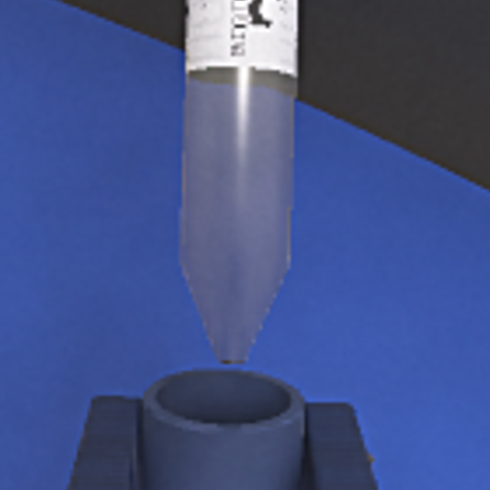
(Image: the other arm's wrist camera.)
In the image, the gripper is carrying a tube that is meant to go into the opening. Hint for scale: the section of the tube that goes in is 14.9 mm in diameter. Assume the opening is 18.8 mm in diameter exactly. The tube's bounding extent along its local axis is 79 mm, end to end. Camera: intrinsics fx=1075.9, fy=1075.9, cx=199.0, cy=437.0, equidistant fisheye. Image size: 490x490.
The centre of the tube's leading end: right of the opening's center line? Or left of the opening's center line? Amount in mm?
Right, 0.8 mm
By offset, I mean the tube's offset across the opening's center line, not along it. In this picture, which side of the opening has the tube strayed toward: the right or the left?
It has strayed toward the right.
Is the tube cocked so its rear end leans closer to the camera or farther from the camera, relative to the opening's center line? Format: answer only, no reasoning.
Farther
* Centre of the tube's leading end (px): x=231, y=362
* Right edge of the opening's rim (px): x=291, y=399
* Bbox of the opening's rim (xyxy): [156, 372, 291, 424]
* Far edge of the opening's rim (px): x=225, y=372
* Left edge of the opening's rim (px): x=156, y=394
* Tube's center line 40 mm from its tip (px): x=240, y=69
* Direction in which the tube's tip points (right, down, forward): [-0.03, 0.99, 0.16]
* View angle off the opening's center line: 67°
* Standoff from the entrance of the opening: 5.1 mm
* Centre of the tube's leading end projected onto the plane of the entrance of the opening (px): x=229, y=397
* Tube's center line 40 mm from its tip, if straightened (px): x=242, y=66
